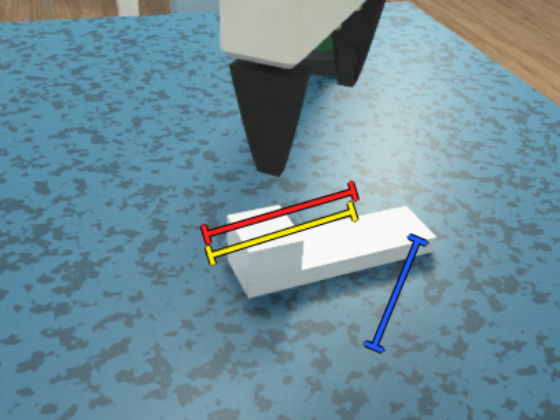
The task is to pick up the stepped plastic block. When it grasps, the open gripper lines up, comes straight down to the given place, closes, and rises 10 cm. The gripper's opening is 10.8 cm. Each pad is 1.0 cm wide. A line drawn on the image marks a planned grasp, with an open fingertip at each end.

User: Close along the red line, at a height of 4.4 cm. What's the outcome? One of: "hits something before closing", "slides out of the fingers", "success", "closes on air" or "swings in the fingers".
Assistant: closes on air
